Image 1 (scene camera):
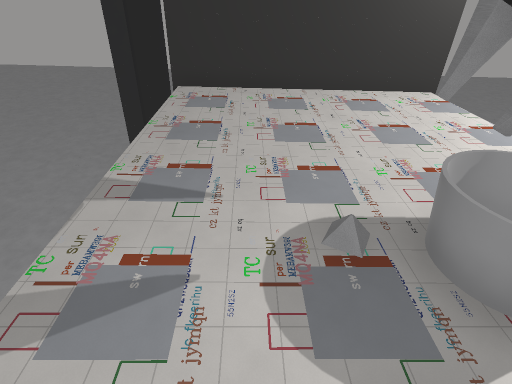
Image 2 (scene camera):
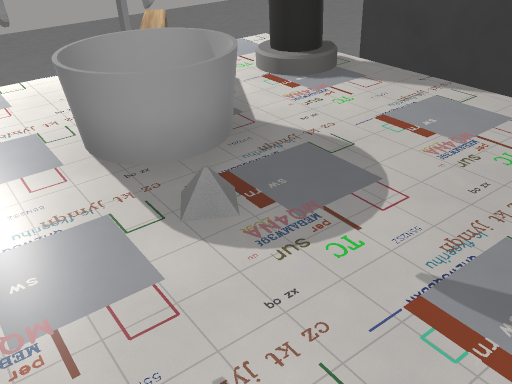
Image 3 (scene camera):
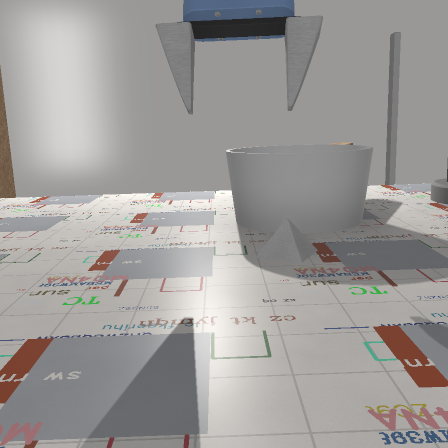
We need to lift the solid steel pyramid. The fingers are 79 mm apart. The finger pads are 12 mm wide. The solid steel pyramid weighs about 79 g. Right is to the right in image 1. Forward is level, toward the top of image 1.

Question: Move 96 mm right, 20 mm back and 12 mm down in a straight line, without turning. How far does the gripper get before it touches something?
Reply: All the way
